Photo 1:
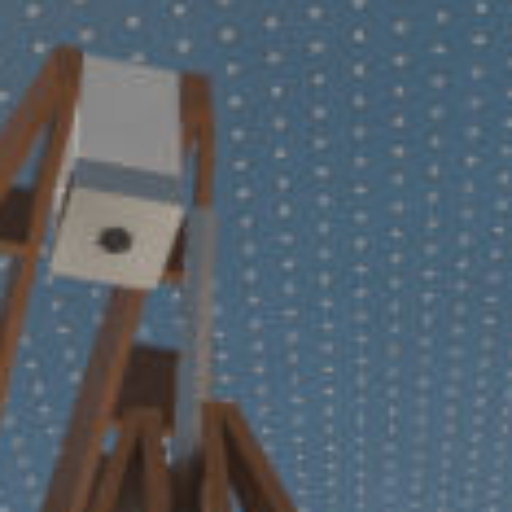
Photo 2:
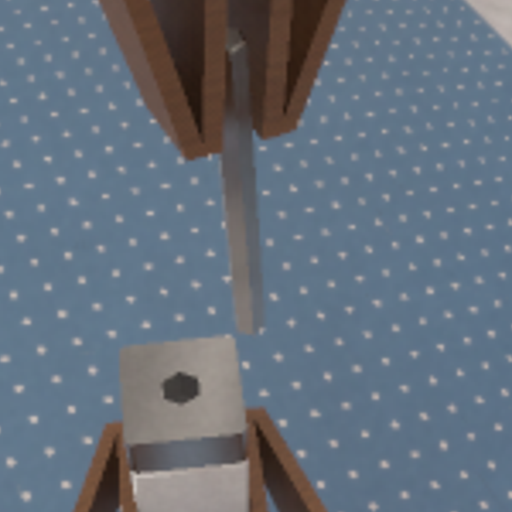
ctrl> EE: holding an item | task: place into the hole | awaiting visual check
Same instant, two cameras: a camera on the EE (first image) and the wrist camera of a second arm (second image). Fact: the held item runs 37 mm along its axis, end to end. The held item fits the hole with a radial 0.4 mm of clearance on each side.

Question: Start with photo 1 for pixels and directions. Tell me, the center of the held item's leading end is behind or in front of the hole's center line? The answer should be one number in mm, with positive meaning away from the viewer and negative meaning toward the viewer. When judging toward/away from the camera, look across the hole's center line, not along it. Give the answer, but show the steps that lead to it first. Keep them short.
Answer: Photo 1: tip at (201, 215), hole at (115, 240)
Photo 2: tip at (249, 323), hole at (180, 388)
Let g be the gap along the axis, d the offset away from photo 1's camera, and s the offset to the right in photo 1
s ≈ 8.8 mm
In photo 1 it looks -2.6 mm out along the axis: 0.67 g + 0.74 d - 0.03 s = -2.6
In photo 2 it looks 5.6 mm out along the axis: 0.62 g - 0.76 d + 0.2 s = 5.6
Solving: g = 1.1 mm, d = -4.2 mm
Final answer: -4.2
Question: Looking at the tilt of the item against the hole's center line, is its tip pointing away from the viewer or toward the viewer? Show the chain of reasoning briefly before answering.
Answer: If it were straight, the item would be seen about 41° from end-on
It's seen about 47° from end-on
Its tail end leans 47 - 41 = 6° away from the viewer, so its tip points toward the viewer
Final answer: toward
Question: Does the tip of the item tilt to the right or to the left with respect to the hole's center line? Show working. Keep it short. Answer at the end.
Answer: Tip at (201, 215)
30 mm back along its center line: (188, 467)
If it were straight, that would be at (212, 445)
The difference has a component of 23.2 px to the left
At about 11.51 px/mm, that's 23.2 / 11.51 = 2.0 mm
Its tail end leans asin(2.0 / 30) = 4° that way, so its tip points to the right
Final answer: right
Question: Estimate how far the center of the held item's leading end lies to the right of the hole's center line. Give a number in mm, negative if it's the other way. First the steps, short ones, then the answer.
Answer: Tip at (201, 215), hole at (115, 240)
Gap along the axis ≈ 1.1 mm
Pushed straight in, it lands at (201, 208)
Its miss has a component of 86.6 px to the right
Scale that way ≈ 9.87 px/mm
Offset = 86.6 / 9.87 = 8.8 mm
Final answer: 8.8
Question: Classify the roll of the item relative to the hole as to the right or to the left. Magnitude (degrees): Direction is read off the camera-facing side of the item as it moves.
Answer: Unclear from this view: somewhere between 31 degrees left and 0 degrees. A closer look or another angle would help.
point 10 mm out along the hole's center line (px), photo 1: (114, 308)
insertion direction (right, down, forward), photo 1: [-0.04, -0.77, 0.63]
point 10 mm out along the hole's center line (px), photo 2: (173, 318)
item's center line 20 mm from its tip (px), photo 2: (238, 190)
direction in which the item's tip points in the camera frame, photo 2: [0.10, 0.44, 0.89]
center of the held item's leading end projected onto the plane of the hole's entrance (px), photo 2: (250, 331)
